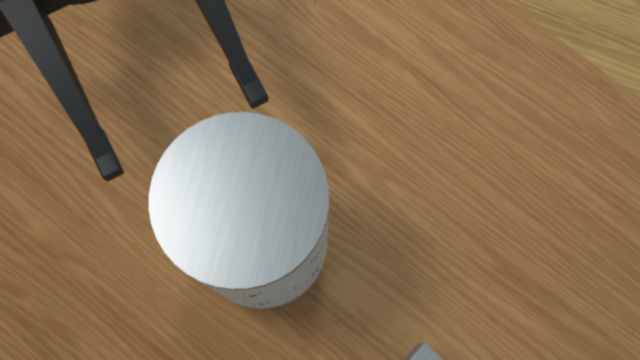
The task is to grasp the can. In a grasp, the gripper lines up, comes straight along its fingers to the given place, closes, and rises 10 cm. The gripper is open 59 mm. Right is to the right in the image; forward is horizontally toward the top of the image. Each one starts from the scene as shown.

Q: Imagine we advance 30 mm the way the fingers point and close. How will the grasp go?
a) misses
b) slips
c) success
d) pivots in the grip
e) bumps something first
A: e

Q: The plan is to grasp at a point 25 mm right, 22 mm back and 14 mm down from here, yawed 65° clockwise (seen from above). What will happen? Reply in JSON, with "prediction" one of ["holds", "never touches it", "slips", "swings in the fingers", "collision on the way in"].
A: {"prediction": "collision on the way in"}

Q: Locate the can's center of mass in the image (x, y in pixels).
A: (252, 225)

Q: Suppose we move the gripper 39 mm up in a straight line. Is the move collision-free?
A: Yes.

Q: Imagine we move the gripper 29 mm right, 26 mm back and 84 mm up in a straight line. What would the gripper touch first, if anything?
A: Nothing

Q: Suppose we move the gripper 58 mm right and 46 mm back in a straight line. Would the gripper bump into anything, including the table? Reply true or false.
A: true
